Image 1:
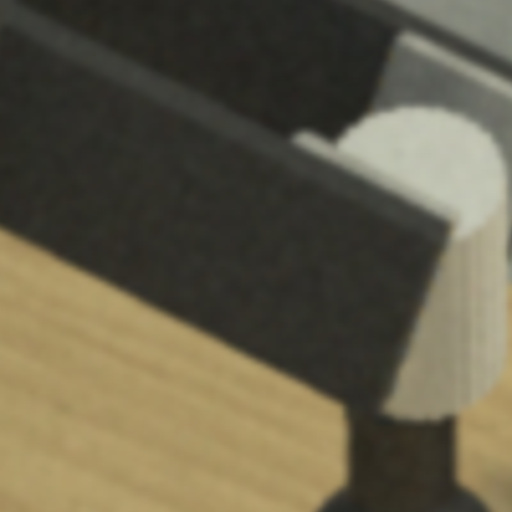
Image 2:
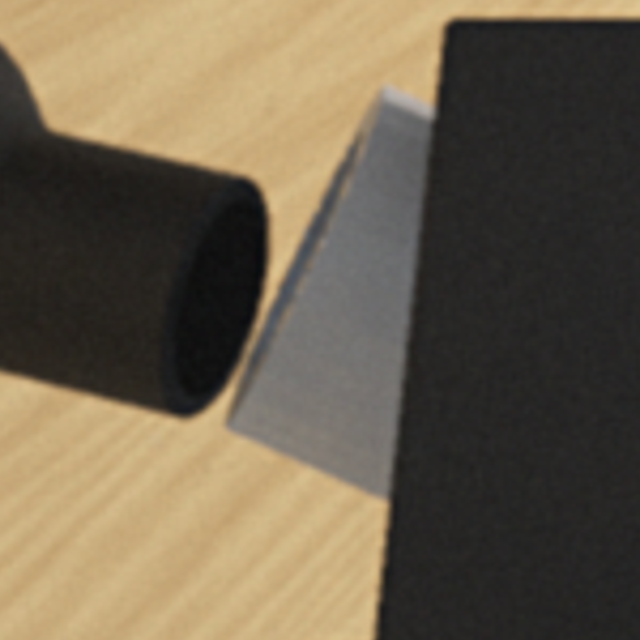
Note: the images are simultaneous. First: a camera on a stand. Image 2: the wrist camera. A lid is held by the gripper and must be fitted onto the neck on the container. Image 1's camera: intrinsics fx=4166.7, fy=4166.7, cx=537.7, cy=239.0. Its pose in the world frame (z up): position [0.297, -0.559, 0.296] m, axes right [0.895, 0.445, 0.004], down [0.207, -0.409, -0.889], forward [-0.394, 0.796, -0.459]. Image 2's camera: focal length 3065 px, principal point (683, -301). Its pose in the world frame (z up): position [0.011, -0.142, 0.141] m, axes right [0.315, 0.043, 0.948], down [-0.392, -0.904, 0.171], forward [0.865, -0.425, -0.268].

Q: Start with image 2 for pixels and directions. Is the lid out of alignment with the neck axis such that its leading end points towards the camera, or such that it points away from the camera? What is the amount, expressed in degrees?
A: 24° towards
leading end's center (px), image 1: (422, 349)
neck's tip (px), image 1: (401, 394)
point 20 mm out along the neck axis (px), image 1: (399, 221)
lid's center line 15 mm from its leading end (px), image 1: (419, 263)
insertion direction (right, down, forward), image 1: [0.00, 0.89, 0.46]
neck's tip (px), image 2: (220, 298)
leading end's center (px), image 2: (304, 253)
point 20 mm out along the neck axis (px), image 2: (616, 395)
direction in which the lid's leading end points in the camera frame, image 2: [-0.90, -0.43, -0.09]
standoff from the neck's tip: 4.0 mm
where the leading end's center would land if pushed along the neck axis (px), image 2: (227, 235)
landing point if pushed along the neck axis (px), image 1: (422, 383)

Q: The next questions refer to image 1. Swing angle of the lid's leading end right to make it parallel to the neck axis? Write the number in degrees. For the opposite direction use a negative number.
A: -1

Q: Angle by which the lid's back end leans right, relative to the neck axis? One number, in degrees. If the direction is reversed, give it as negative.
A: -1

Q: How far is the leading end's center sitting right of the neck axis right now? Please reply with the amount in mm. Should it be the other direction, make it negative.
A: 2.2

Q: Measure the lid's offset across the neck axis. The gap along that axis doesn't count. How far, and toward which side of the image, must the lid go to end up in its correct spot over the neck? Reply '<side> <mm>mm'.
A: left 2.2mm
